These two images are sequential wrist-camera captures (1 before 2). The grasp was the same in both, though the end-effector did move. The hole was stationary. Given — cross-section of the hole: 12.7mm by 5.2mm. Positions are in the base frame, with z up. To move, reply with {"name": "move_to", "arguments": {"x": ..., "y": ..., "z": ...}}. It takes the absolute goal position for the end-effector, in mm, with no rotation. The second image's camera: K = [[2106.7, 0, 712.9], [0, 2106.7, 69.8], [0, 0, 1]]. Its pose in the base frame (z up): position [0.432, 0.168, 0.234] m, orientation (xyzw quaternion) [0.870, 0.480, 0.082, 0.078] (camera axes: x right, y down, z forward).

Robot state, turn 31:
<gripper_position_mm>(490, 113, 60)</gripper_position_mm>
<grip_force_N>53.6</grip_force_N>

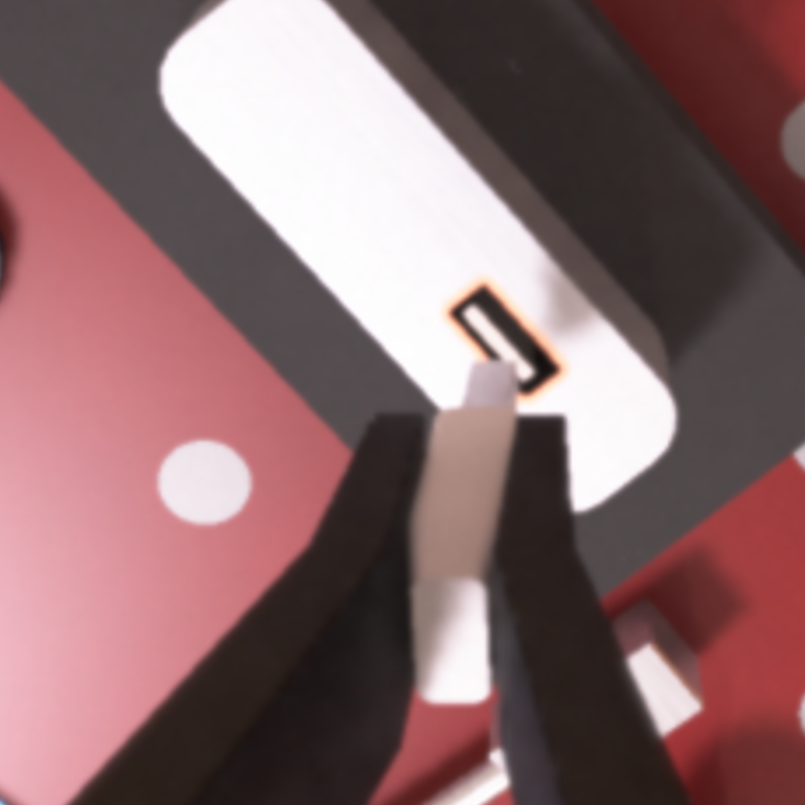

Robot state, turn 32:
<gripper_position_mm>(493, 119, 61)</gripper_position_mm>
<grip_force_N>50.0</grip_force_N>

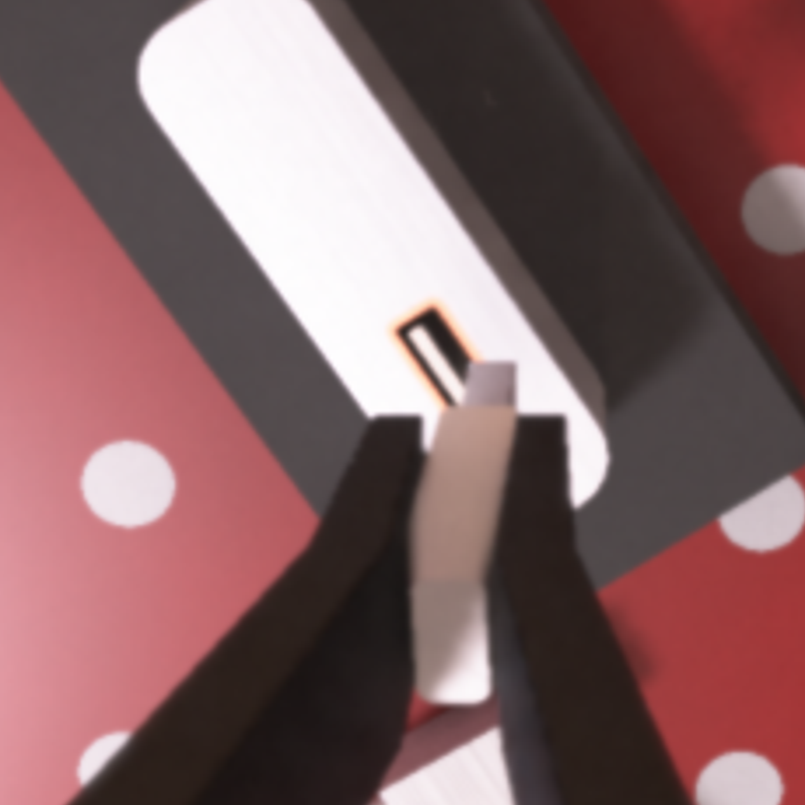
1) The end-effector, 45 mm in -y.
{"name": "move_to", "arguments": {"x": 493, "y": 74, "z": 61}}
